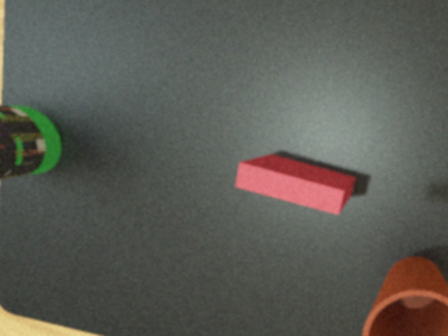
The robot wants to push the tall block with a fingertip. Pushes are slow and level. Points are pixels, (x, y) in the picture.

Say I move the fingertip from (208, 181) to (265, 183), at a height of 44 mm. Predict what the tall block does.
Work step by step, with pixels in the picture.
In the picture, it goes mostly right.
The center of mass is at (301, 181). Projected to the push's height, it's at (297, 184).
The push's line passes through the center of mass.
Pushing right, through the center of mass, slides it with almost no turn.
Answer: It slides along with almost no turn.
